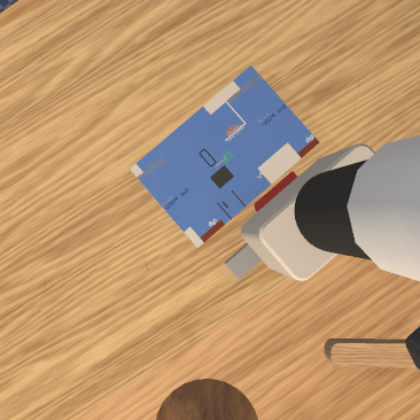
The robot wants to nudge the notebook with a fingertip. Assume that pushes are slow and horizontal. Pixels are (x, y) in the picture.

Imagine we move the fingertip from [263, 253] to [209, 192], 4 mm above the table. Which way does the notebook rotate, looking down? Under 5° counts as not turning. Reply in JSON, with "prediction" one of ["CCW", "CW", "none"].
{"prediction": "CW"}
